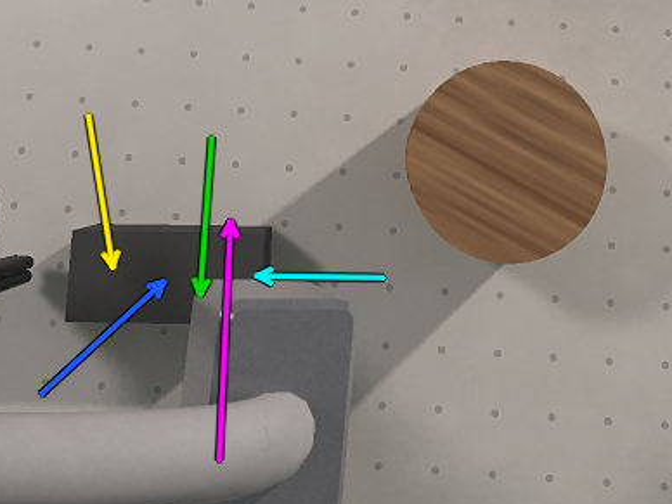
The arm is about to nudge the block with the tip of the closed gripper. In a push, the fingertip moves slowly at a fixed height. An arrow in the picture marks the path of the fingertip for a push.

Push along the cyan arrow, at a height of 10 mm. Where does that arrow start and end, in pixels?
From (383, 277) to (257, 275)

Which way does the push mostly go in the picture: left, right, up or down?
left

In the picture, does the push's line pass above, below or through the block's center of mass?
Through it

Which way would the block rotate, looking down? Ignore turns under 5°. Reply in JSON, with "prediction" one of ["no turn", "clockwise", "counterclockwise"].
{"prediction": "no turn"}
